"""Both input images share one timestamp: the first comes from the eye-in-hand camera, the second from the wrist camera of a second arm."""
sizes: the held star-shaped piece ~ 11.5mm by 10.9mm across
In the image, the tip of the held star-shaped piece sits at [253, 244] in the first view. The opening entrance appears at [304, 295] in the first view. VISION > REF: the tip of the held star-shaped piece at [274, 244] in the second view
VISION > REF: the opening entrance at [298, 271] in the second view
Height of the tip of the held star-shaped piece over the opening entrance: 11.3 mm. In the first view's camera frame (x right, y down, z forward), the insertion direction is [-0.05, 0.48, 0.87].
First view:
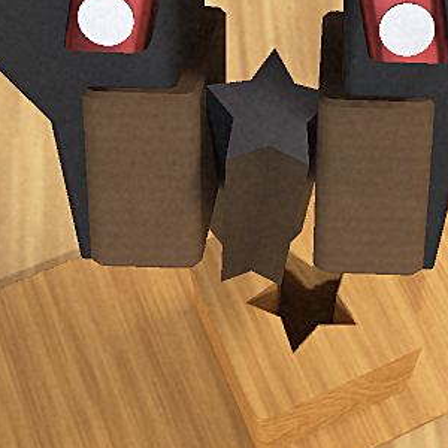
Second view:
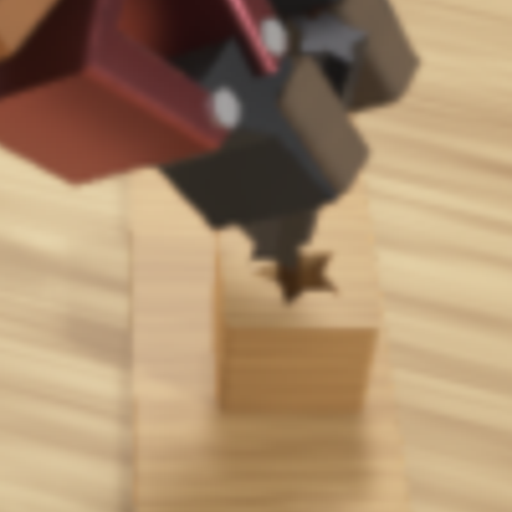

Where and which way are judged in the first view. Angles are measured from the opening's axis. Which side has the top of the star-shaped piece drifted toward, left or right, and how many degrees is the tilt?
Right, 3°
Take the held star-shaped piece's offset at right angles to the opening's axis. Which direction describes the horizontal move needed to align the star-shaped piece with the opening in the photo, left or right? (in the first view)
Right
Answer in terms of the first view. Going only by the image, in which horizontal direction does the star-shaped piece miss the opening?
Leftward
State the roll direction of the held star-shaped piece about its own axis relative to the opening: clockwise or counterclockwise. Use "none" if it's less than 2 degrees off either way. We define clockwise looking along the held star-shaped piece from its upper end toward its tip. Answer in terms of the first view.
Clockwise
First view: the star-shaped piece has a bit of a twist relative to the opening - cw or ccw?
cw
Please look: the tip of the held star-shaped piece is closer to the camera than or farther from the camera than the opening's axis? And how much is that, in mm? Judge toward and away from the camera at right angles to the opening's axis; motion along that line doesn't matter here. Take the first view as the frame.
Farther, 2.7 mm
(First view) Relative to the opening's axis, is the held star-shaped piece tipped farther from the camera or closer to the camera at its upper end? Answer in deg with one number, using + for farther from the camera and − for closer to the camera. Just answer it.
-5
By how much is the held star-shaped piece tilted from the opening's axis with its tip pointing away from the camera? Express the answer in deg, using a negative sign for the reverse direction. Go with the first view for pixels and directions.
5
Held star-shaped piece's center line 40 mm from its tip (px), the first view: [270, 115]
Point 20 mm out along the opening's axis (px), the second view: [309, 182]
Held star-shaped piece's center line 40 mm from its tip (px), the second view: [326, 41]
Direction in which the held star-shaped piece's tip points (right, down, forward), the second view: [-0.15, 0.68, 0.72]
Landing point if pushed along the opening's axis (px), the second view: [268, 293]
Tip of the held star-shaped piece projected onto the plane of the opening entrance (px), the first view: [255, 276]
